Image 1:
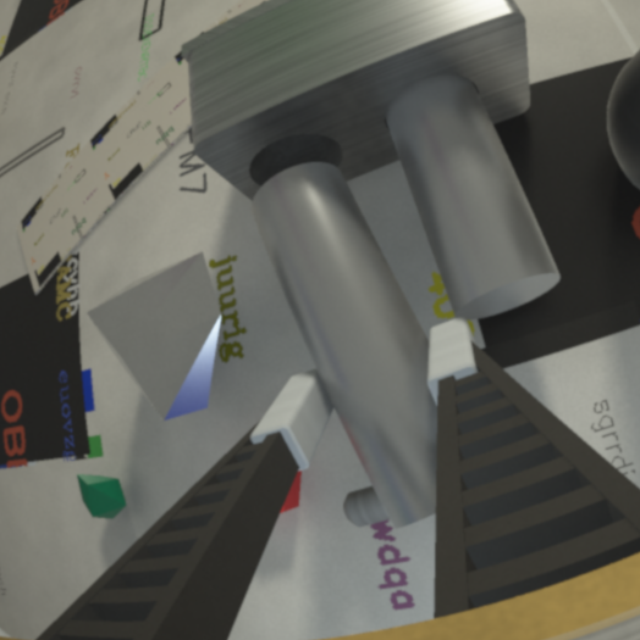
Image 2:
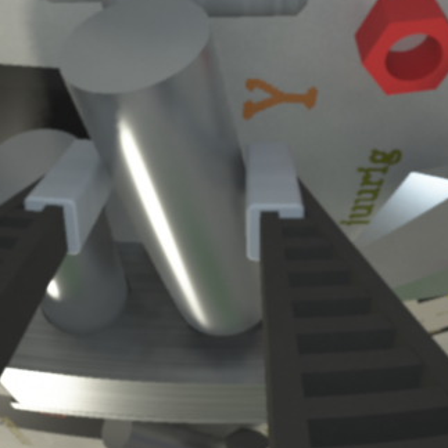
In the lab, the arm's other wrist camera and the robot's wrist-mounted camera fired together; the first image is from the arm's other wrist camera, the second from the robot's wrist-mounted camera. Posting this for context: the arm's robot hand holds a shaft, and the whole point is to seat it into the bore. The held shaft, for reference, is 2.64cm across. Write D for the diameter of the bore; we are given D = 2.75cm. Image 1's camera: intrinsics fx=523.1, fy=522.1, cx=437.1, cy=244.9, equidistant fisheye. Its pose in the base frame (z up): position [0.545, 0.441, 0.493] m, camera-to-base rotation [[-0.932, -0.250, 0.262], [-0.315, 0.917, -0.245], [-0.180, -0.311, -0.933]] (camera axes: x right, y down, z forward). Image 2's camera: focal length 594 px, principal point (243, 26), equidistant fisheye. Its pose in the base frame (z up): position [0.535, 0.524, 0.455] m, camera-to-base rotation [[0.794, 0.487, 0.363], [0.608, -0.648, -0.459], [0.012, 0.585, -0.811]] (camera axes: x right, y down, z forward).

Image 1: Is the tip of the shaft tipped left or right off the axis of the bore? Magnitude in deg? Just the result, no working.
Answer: 9 degrees left
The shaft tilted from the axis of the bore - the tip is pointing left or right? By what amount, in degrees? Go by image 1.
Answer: 9 degrees left
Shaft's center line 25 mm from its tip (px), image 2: (206, 242)
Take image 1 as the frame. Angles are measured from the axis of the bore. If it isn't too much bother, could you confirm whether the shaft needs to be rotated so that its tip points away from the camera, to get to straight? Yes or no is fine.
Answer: No
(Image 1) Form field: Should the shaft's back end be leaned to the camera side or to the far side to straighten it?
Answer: The back end should be leaned 3° to the far side.
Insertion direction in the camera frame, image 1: [-0.31, -0.88, 0.35]
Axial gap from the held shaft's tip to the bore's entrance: 12.7 mm
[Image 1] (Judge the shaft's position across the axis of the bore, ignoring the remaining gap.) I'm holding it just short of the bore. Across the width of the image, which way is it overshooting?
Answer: To the left.
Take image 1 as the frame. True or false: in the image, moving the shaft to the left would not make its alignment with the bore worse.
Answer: False
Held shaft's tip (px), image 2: (225, 291)
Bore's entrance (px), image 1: (296, 164)
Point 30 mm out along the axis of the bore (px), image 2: (223, 244)
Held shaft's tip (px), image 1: (298, 195)
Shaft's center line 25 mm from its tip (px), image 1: (333, 274)
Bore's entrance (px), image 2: (225, 299)
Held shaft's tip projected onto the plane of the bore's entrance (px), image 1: (289, 157)
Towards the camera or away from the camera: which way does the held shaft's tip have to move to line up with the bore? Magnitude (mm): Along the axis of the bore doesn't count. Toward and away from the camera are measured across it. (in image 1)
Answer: 4.0 mm away
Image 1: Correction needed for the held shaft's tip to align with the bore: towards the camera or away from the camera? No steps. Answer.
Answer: Away
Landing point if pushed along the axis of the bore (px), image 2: (226, 312)
